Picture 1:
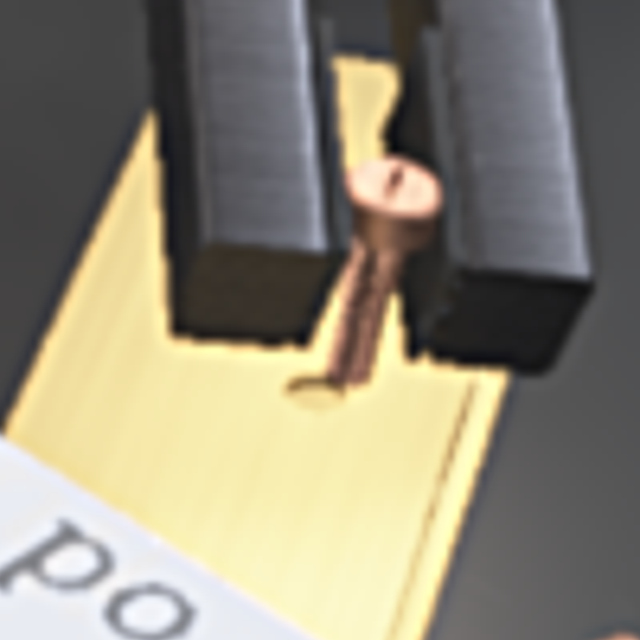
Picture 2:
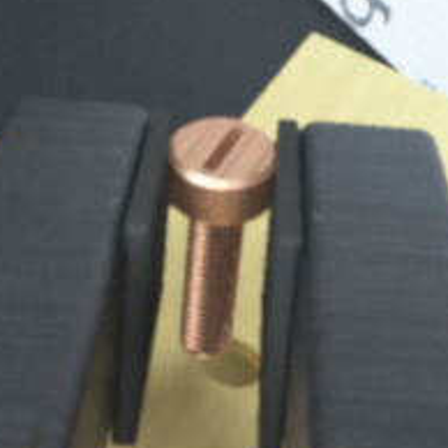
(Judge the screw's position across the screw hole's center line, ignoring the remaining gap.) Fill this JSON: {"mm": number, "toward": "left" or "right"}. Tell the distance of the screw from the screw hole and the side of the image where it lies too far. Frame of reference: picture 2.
{"mm": 3.1, "toward": "left"}
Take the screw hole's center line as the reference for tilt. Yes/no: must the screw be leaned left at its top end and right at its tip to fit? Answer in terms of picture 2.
no
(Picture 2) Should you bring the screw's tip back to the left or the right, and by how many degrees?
The left, 9°
